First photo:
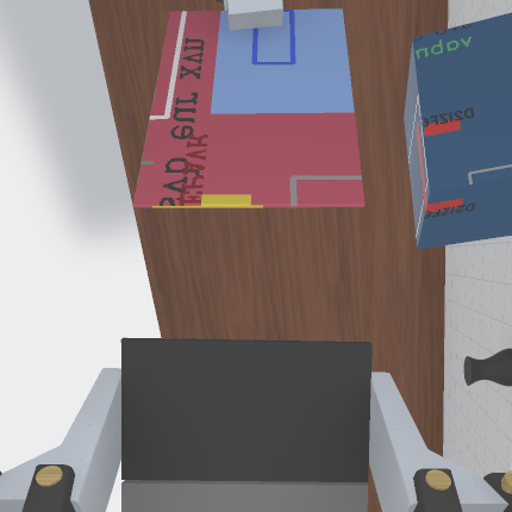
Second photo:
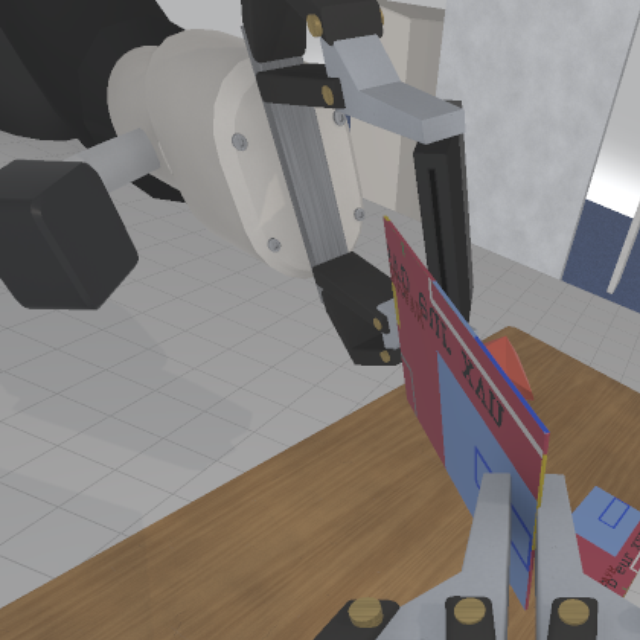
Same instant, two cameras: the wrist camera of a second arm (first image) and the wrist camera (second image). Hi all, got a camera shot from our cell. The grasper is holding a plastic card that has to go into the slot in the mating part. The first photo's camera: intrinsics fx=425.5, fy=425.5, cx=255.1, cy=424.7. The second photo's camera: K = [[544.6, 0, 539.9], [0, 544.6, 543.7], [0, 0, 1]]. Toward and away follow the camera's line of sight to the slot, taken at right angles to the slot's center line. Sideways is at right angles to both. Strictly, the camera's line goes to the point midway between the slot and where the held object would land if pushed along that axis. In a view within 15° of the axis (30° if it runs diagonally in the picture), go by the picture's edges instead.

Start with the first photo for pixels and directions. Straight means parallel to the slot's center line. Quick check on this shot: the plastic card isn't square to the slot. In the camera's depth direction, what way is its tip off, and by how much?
Toward the camera, 27°
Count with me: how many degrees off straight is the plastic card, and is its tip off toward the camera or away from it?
27 degrees, toward the camera.
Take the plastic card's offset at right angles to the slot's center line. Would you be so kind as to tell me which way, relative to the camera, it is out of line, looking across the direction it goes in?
Toward the camera
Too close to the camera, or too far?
Too close.
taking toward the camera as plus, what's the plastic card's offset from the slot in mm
+9.2 mm
